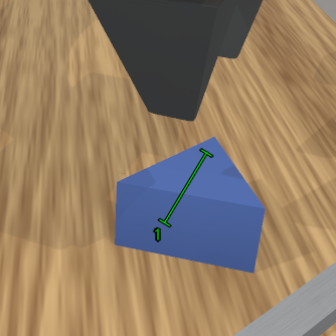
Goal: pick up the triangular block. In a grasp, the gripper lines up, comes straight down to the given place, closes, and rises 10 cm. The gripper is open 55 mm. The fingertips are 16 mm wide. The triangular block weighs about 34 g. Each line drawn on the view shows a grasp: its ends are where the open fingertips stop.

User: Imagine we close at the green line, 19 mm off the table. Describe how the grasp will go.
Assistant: It's held firmly, and lifts cleanly.
